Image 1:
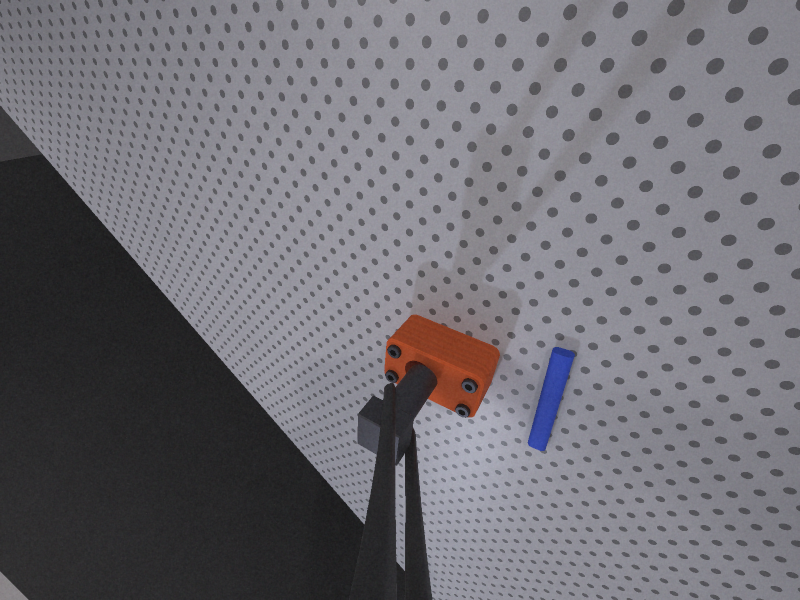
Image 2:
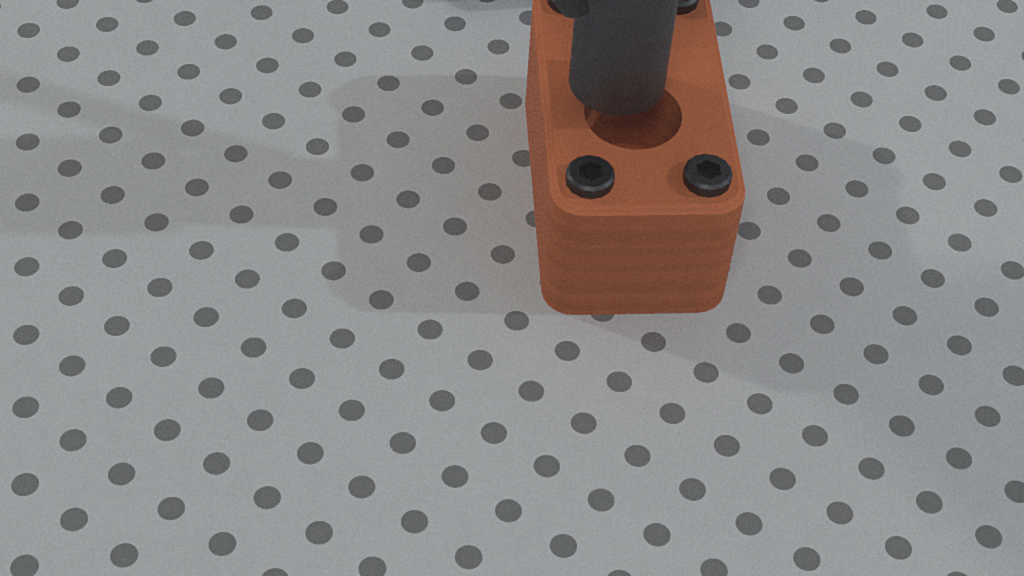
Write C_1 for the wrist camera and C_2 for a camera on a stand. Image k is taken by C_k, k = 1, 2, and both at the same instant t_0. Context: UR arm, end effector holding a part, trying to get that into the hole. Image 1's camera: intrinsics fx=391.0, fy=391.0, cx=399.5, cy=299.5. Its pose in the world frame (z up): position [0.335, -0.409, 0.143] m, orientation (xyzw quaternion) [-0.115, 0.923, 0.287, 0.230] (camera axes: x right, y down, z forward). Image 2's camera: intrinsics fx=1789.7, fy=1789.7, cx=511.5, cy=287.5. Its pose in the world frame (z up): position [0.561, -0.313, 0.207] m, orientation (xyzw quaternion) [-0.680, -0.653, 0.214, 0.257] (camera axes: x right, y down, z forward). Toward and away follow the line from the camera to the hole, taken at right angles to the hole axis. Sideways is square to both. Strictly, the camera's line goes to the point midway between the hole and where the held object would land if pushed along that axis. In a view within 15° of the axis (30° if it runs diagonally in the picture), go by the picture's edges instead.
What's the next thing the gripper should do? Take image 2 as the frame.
Shift the part 3 mm to the right and 3 mm toward the viewer. Then slide it straight in.
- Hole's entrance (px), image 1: [418, 373]
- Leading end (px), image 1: [423, 377]
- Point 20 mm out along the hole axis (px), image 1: [396, 402]
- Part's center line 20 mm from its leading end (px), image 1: [401, 407]
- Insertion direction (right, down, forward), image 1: [0.49, -0.48, 0.73]
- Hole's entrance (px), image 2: [633, 113]
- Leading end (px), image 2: [616, 81]
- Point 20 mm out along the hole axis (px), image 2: [647, 9]
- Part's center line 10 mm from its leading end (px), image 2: [623, 29]
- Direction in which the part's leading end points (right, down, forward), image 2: [-0.04, 0.63, 0.78]
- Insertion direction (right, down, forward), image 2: [-0.04, 0.63, 0.78]
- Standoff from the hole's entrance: 3 mm
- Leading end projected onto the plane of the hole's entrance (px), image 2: [614, 95]
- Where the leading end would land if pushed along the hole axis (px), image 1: [426, 373]
